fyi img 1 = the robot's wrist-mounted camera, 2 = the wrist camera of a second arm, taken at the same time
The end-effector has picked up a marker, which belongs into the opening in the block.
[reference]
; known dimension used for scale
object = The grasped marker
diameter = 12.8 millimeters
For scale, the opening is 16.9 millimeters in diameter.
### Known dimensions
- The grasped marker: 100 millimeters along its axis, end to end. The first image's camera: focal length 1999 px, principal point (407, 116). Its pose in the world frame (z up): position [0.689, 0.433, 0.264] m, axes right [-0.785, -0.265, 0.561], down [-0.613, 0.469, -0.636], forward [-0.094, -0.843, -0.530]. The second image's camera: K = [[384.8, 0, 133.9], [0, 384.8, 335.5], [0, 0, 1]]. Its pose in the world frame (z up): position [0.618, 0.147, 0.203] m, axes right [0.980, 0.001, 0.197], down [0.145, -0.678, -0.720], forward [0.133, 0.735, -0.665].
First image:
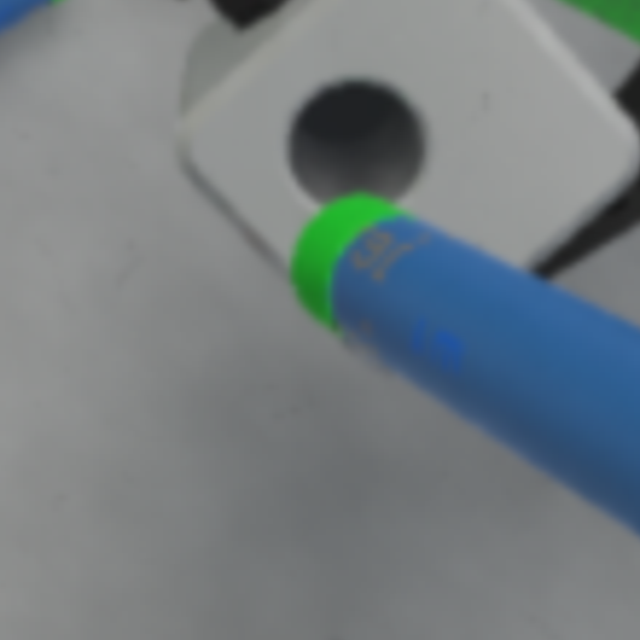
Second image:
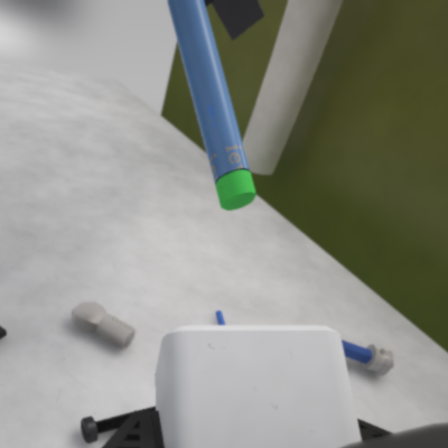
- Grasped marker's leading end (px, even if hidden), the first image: (350, 260)
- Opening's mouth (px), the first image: (356, 150)
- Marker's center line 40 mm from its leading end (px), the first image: (561, 382)
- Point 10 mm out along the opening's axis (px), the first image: (361, 168)
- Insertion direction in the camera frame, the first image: [-0.08, -0.19, 0.98]
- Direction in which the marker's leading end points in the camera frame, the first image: [-0.43, -0.17, 0.89]
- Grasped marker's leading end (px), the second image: (239, 203)
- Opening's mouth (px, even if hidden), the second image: (244, 357)
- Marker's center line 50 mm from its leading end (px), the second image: (205, 77)
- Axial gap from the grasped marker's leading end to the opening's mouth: 58.8 mm
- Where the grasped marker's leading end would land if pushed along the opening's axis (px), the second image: (257, 358)
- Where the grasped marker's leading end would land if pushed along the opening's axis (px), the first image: (325, 134)
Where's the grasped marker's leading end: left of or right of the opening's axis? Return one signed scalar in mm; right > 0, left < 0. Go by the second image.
3.5
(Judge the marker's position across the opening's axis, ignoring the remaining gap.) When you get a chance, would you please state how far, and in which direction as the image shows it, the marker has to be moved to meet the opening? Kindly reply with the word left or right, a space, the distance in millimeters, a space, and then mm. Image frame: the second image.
left 3.5 mm
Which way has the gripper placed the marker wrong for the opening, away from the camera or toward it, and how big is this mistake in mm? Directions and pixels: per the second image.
Away from the camera, 2.7 mm.
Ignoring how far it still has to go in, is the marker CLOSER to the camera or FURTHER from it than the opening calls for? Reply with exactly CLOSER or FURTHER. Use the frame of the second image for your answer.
FURTHER
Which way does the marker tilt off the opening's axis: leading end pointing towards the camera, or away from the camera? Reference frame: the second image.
Away
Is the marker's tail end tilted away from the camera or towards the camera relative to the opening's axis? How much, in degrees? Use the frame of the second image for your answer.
Towards, 19.2 deg
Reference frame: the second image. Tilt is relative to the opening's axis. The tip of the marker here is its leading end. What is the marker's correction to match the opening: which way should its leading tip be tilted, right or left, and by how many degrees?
Left, 7.9 degrees
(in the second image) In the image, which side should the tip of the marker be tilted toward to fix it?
Left
